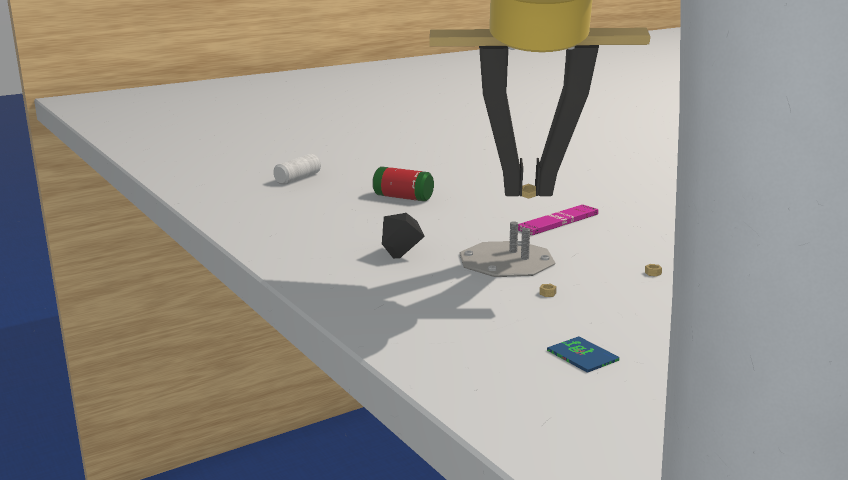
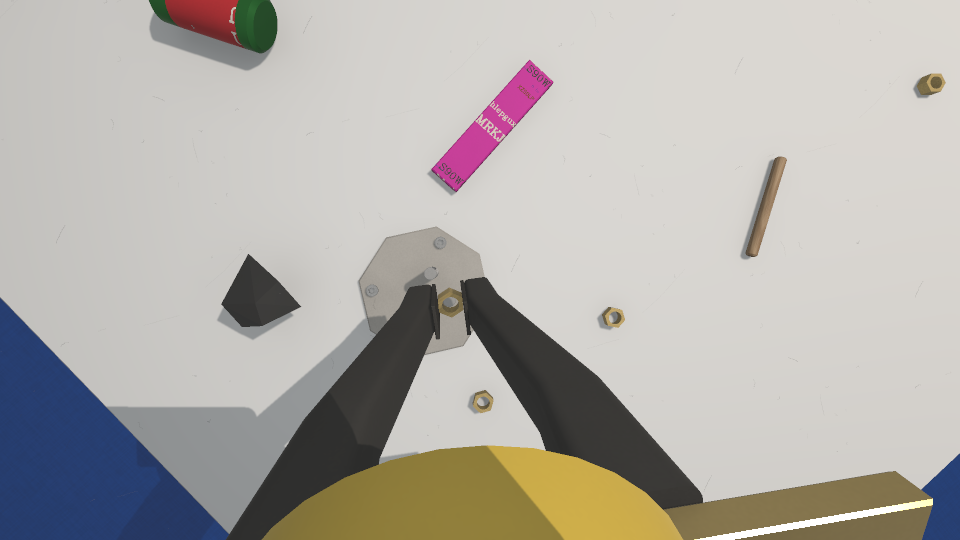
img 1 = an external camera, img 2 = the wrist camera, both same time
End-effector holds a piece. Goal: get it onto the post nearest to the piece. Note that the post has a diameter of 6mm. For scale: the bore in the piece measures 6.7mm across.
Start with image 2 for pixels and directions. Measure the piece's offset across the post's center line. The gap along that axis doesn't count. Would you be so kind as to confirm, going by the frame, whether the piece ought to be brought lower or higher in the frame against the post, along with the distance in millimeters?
Lower, 2.7 mm
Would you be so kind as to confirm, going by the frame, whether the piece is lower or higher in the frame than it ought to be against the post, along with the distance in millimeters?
Higher, 2.7 mm
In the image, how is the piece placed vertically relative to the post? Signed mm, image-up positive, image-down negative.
+2.7 mm
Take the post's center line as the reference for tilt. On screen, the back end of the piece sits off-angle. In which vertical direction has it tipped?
Down
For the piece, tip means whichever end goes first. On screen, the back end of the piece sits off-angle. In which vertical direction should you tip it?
Up
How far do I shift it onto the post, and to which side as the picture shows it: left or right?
0.8 mm to the left
